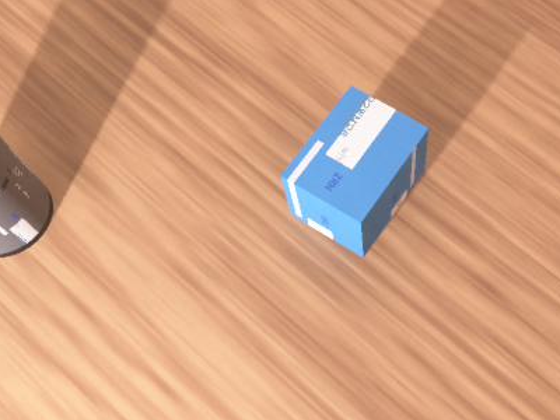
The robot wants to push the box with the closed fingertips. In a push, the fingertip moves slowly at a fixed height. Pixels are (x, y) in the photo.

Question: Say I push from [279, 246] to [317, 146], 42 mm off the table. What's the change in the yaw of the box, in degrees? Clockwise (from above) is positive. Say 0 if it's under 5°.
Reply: 29
